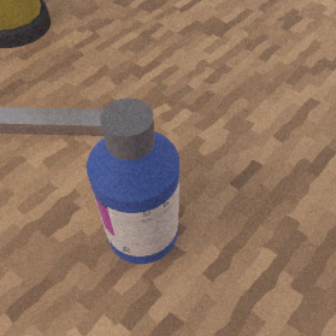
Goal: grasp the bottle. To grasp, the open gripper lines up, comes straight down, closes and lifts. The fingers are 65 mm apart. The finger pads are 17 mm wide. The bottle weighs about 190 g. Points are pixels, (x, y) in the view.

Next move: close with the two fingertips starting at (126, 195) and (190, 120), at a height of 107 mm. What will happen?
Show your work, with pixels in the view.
Way in: clear.
The fingers overlap it by 23 mm from their tips.
They meet a corner or a slope.
That's too steep for friction to hold.
Answer: It slips out of the fingers as they lift.
